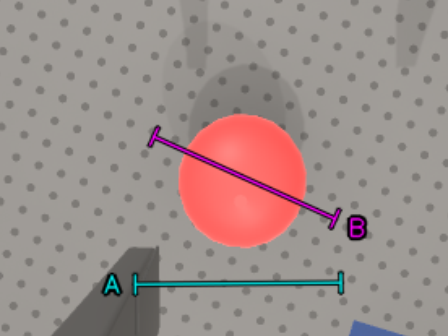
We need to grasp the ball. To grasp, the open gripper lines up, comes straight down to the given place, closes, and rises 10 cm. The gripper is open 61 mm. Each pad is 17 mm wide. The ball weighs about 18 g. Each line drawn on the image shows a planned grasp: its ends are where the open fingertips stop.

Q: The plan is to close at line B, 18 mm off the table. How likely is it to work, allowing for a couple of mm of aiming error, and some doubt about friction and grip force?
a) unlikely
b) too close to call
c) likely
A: c
